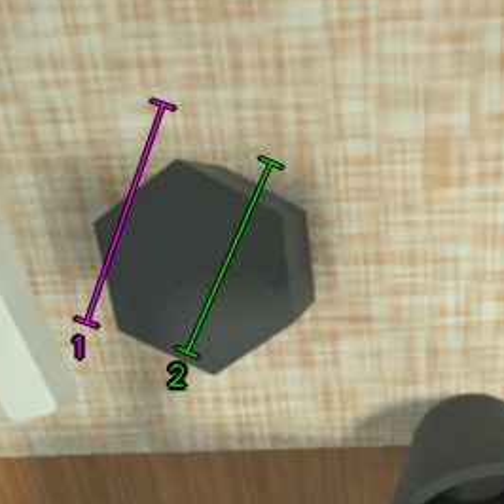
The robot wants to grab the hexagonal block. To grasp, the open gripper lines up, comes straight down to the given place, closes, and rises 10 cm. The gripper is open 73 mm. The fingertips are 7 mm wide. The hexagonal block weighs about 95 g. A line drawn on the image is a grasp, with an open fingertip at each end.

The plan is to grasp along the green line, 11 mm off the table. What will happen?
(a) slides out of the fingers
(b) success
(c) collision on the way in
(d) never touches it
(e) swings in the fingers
b
